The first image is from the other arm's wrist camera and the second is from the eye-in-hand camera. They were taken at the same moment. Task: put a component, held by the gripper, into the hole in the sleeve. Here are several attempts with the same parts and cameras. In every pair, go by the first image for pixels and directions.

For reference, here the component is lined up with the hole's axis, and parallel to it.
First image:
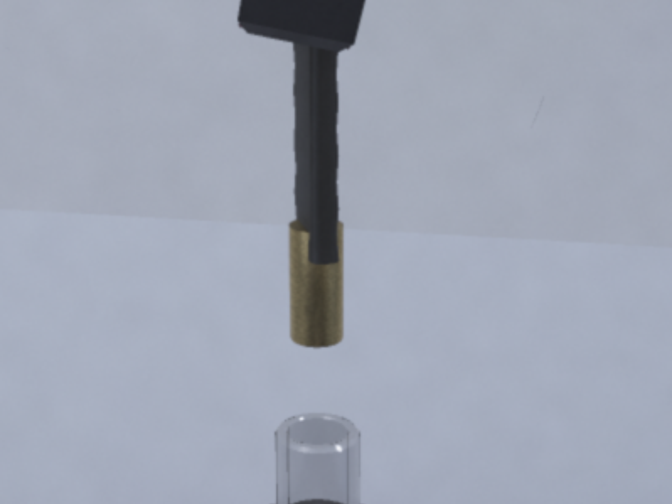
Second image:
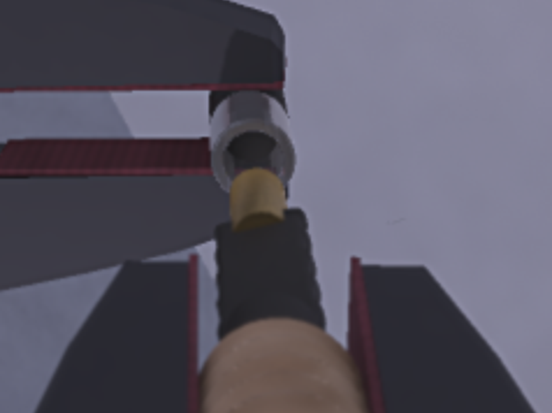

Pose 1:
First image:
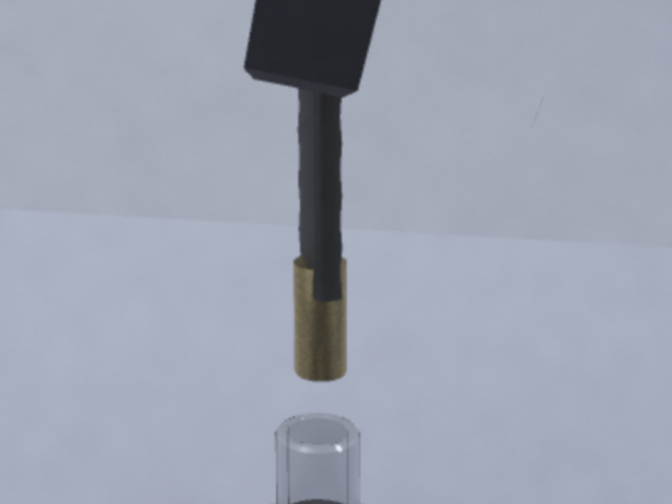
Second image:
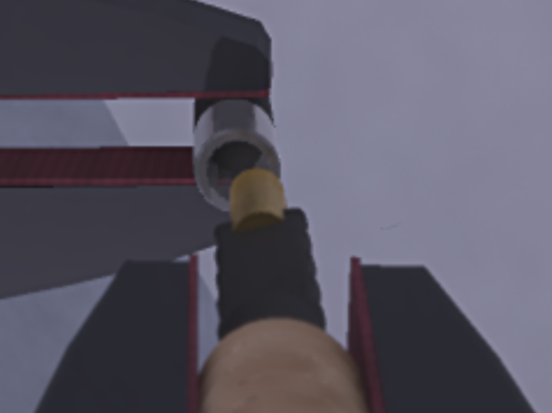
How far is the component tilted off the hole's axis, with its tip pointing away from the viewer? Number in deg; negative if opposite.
0

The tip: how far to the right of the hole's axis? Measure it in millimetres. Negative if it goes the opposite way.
+0.4

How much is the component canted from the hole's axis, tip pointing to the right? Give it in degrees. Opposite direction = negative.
0

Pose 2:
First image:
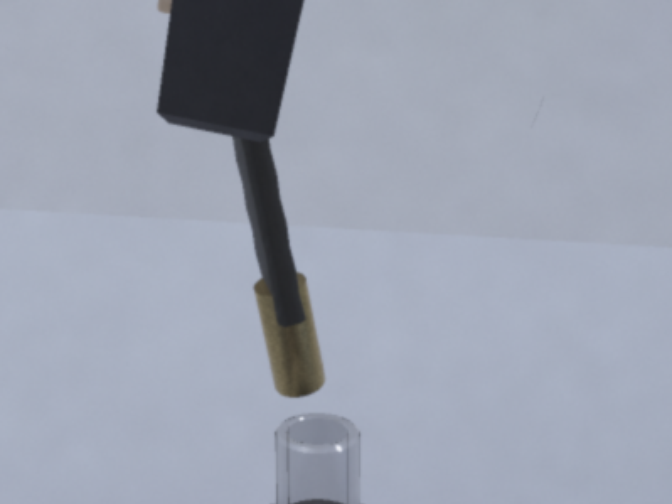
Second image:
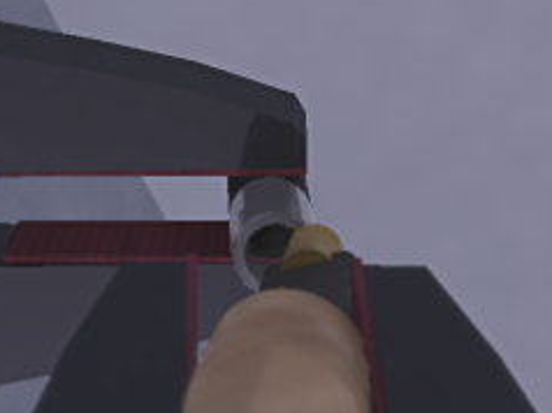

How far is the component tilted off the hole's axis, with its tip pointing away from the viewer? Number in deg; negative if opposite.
+7

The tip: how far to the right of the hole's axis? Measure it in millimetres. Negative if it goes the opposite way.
-1.9

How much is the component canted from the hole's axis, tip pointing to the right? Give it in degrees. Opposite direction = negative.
+10

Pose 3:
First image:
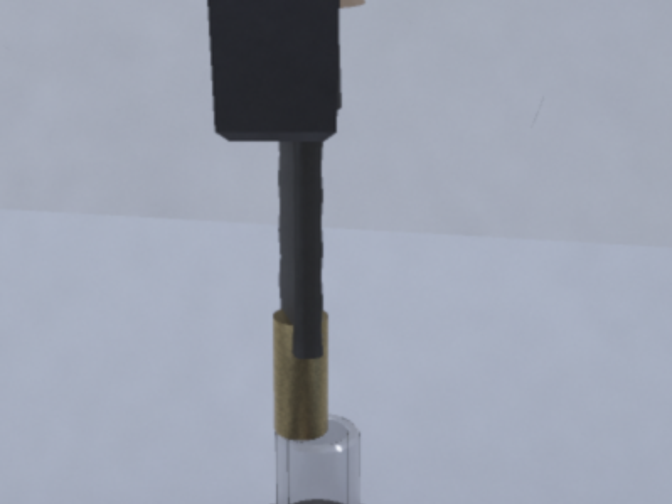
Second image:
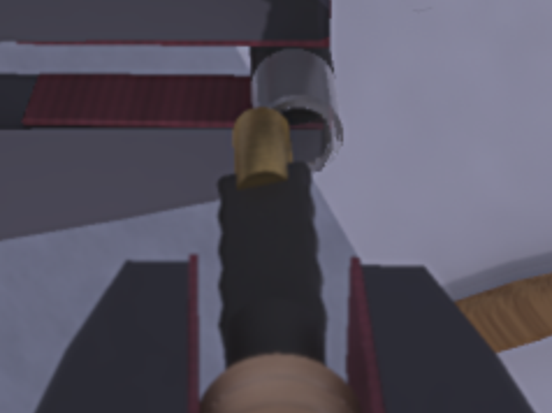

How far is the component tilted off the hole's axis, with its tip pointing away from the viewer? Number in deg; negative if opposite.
0

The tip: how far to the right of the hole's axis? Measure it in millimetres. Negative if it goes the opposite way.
-1.8

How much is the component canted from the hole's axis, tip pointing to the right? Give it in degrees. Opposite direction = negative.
0

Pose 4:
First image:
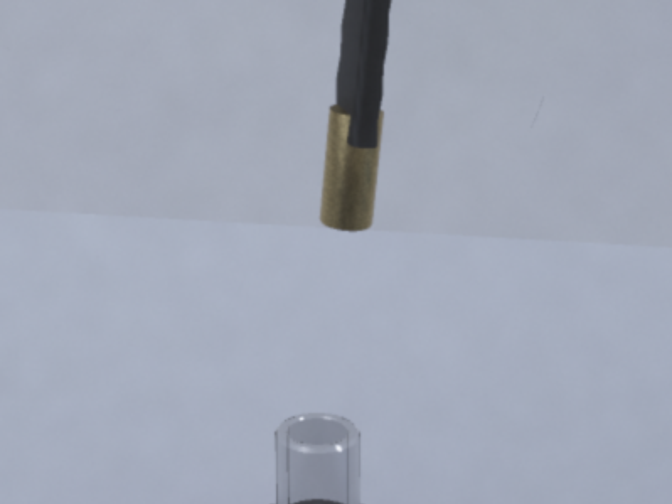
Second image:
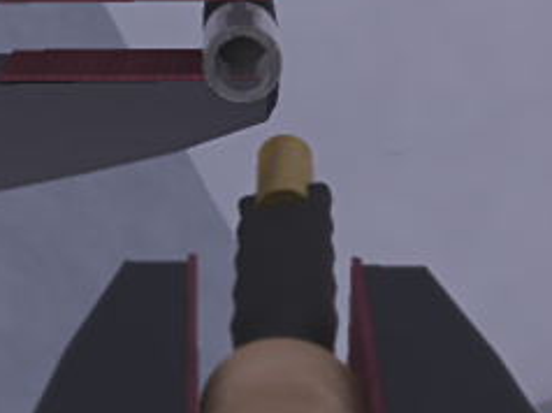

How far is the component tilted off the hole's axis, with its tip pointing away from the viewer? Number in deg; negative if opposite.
+3

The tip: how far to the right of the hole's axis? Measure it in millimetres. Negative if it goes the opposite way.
+3.3

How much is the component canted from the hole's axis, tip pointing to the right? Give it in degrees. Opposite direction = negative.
-5
